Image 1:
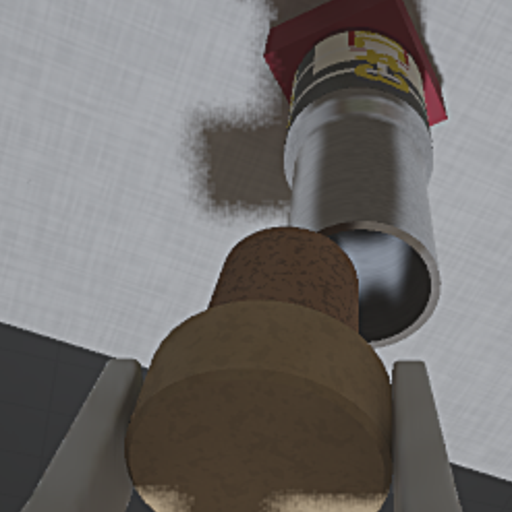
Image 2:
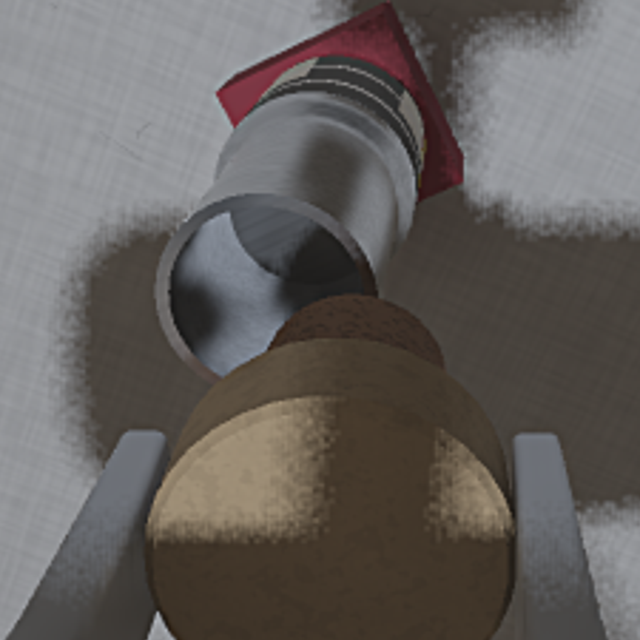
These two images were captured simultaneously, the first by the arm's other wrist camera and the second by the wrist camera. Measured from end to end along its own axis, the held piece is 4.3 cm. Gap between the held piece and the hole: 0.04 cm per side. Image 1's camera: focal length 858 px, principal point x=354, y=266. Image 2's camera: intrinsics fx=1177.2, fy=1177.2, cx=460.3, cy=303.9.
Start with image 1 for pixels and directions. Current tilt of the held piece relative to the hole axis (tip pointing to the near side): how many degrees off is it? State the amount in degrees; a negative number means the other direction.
0.2
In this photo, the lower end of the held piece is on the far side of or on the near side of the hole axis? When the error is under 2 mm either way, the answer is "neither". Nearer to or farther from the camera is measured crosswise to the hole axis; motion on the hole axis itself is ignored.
near side
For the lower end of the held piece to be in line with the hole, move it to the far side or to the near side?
far side
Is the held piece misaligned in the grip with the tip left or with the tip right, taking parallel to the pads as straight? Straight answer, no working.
right
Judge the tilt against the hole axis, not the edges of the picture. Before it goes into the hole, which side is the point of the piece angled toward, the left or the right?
It's angled toward the right.
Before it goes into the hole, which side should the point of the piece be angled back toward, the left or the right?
It should be angled back toward the left.
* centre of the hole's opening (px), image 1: x=360, y=288
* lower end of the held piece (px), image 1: x=289, y=284
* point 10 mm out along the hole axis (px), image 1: x=361, y=321
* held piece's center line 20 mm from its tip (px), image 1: x=276, y=359
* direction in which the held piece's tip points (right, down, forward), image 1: [0.04, -0.57, 0.82]
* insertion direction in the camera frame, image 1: [0.00, -0.57, 0.82]
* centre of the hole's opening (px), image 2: x=266, y=300
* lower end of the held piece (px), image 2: x=354, y=380
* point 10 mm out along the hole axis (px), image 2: x=254, y=329
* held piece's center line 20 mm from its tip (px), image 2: x=345, y=454
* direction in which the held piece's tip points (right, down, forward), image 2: [-0.03, -0.36, 0.93]
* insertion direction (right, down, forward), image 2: [0.01, -0.36, 0.93]
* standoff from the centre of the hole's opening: 9 mm
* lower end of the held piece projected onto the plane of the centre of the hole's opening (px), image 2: x=360, y=353
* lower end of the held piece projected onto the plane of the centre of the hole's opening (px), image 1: x=292, y=255
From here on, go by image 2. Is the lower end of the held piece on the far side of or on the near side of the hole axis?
far side
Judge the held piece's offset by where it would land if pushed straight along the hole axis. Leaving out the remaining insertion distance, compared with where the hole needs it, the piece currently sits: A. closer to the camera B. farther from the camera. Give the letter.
B
